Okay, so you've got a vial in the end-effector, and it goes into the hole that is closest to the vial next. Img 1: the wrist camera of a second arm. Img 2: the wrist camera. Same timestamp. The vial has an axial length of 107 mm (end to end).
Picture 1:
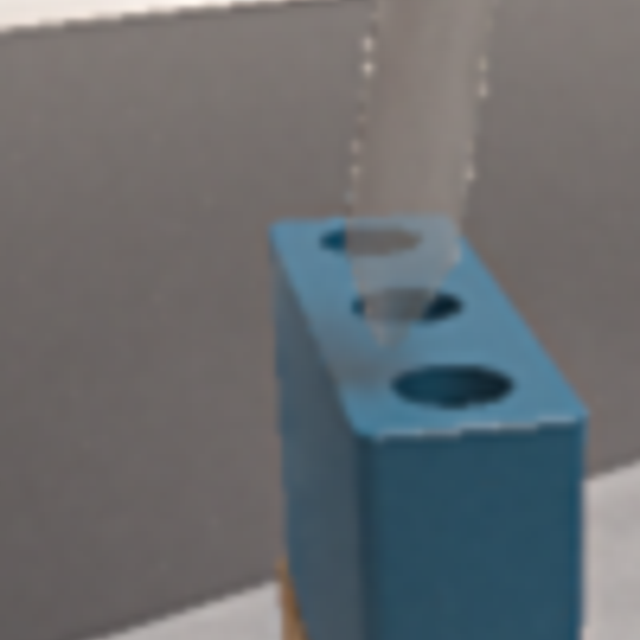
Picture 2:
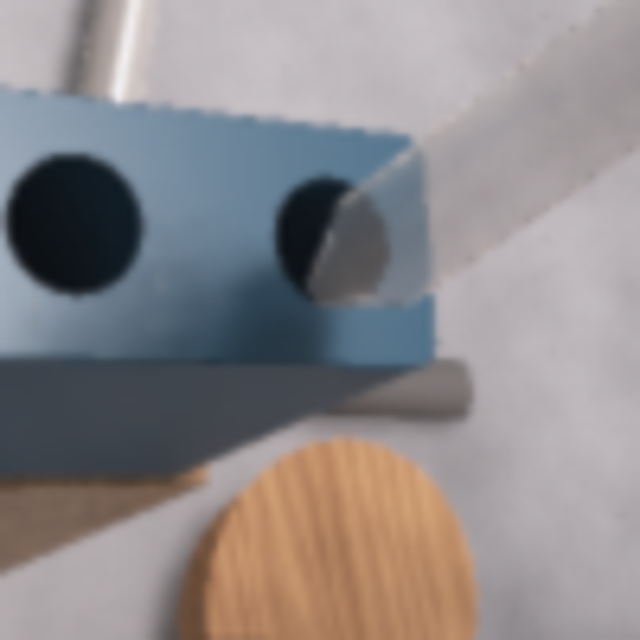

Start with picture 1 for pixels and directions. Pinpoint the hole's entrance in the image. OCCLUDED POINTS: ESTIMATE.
(453, 385)

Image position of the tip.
(387, 342)

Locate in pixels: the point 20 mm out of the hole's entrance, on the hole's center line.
(450, 236)

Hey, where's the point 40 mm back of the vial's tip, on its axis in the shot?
(429, 38)

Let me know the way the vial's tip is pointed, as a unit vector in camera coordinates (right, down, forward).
[-0.19, 0.86, 0.47]

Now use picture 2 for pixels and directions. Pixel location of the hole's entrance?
(332, 241)

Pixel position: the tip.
(321, 291)

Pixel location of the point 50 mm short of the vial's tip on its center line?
(595, 94)

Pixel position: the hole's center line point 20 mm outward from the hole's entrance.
(422, 191)

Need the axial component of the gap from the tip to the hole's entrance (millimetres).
4.9 mm

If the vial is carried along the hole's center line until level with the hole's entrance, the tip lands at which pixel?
(300, 302)

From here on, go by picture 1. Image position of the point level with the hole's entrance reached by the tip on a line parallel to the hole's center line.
(388, 377)

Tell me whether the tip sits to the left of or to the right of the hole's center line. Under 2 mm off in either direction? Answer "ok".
Left

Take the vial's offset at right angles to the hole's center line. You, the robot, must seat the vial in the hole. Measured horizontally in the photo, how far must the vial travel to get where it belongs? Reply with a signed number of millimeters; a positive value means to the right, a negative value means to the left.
+8.4 mm

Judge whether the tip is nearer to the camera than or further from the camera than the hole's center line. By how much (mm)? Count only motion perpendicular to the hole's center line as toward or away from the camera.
Further, 3.4 mm

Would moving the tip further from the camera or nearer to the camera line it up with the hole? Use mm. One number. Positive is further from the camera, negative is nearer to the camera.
-3.4

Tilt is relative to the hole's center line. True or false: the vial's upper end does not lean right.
false

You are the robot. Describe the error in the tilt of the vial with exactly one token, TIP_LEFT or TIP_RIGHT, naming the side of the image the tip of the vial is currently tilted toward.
TIP_LEFT

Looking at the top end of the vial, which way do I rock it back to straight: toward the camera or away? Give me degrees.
Away from the camera, 3°

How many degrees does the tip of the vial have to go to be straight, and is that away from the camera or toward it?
3°, toward the camera

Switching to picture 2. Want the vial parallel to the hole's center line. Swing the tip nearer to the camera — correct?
No

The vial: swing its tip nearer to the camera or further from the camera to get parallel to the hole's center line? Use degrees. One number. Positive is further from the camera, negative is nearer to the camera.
8
